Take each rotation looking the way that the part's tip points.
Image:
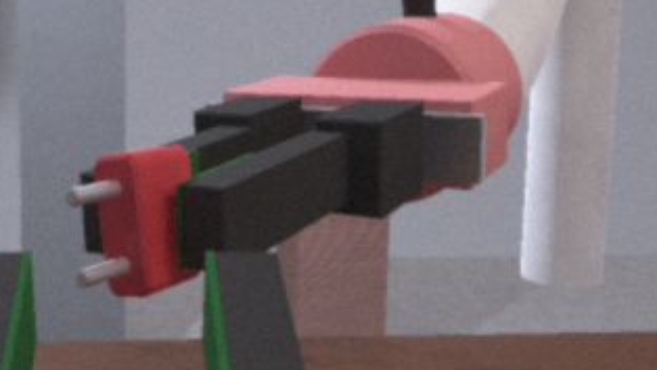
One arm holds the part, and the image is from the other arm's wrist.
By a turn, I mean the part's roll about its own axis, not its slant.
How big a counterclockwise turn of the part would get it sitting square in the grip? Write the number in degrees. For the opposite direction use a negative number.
8.4
